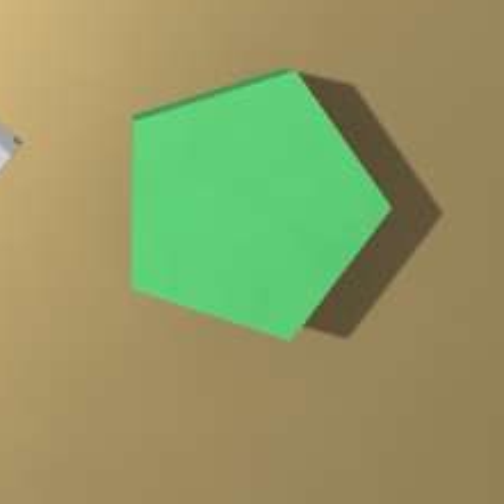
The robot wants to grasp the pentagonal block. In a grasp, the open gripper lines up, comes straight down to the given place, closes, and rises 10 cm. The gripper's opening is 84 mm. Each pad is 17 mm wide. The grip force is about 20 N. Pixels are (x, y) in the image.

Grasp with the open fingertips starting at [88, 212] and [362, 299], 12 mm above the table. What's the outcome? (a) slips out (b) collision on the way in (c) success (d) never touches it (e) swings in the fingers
c
